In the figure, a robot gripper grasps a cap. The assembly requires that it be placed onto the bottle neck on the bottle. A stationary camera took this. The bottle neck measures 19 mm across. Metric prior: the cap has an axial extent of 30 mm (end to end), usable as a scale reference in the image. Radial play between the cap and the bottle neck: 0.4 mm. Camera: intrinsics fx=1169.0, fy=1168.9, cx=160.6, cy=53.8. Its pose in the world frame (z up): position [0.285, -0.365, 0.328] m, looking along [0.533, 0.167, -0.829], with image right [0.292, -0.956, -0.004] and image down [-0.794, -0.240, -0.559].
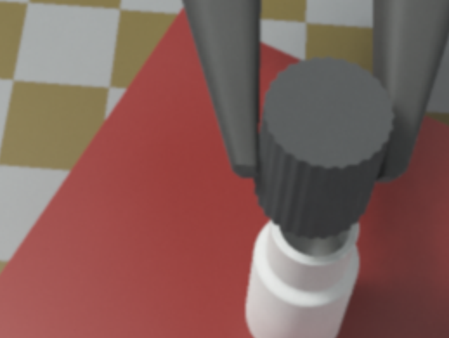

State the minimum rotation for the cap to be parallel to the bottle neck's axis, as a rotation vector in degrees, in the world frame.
[0, 0, 0]

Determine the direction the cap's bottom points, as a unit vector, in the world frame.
[0.00, 0.00, -1.00]

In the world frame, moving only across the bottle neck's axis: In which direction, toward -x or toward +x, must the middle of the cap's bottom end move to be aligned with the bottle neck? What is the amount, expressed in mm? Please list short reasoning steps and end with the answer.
Move to the right ≈ 2.3 mm, along [0.02, -1.00, 0.00]
Move further from the camera ≈ -1.0 mm, along [1.00, 0.02, 0.00]
x: 2.3 × 0.02 + -1.0 × 1.0 = -1.0 mm
Answer: -x, 1.0 mm

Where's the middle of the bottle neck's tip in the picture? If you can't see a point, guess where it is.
[314, 223]

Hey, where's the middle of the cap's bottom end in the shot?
[311, 185]

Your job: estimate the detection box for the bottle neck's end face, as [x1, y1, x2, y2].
[270, 184, 358, 264]

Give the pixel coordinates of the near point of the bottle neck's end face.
[305, 263]

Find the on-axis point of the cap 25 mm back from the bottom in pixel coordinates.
[325, 124]

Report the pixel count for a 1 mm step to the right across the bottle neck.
4.7

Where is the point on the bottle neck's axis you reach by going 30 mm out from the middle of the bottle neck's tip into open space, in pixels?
[330, 155]

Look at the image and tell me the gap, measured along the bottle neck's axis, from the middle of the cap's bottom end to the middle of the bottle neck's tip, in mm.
14.6 mm

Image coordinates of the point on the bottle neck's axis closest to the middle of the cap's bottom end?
[322, 192]

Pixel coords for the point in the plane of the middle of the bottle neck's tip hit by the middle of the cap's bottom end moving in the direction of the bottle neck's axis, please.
[304, 217]

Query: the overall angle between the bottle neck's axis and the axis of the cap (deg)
0°
